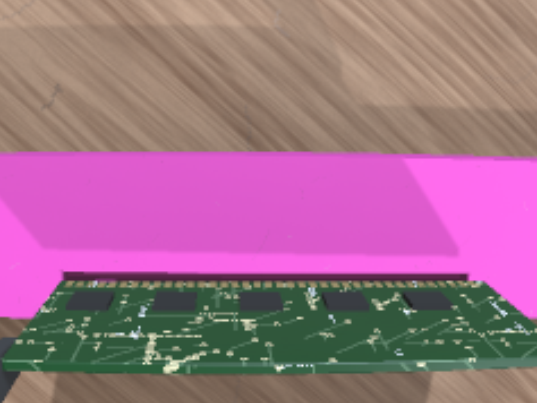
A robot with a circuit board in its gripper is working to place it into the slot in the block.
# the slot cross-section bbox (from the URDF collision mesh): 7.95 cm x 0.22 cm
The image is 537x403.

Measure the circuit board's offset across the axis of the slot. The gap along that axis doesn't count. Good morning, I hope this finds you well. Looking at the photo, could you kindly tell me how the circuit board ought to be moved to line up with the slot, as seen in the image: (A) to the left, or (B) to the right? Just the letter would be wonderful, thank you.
A

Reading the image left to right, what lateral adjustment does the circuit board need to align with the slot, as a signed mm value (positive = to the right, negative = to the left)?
-1.3 mm

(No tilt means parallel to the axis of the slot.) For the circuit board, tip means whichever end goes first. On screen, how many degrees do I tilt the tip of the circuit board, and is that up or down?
2°, down

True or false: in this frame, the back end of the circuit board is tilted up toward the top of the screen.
False
